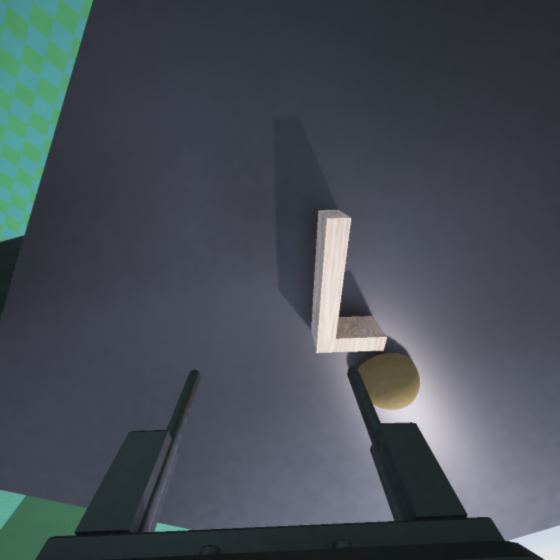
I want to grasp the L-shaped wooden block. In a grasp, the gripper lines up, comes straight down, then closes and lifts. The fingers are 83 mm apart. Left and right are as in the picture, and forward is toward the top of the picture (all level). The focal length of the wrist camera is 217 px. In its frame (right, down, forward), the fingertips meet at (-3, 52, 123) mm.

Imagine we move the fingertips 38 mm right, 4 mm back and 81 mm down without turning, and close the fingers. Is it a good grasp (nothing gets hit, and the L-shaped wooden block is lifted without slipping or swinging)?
Yes.

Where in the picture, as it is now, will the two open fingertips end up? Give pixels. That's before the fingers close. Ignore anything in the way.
(270, 300) and (360, 298)

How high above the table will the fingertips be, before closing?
10 mm
